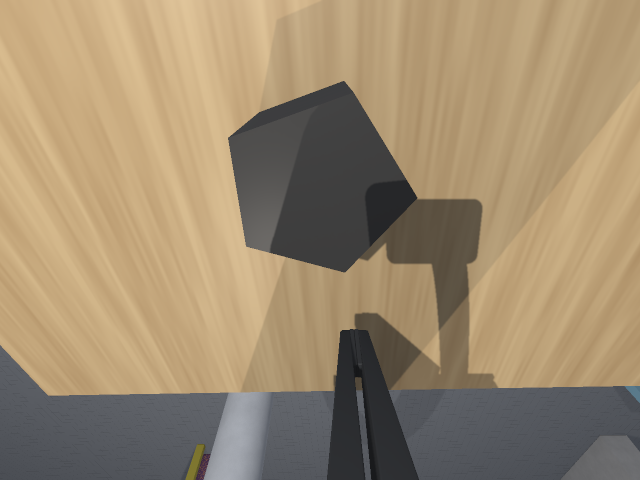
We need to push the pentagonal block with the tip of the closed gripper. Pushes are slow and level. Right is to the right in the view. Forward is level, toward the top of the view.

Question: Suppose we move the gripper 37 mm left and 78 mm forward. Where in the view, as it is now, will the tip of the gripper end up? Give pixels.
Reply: (252, 168)

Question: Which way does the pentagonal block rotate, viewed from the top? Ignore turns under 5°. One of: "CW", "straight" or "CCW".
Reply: CW

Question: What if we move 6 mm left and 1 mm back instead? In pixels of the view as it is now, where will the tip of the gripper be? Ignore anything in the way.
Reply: (339, 336)

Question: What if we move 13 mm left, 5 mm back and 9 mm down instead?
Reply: (326, 327)
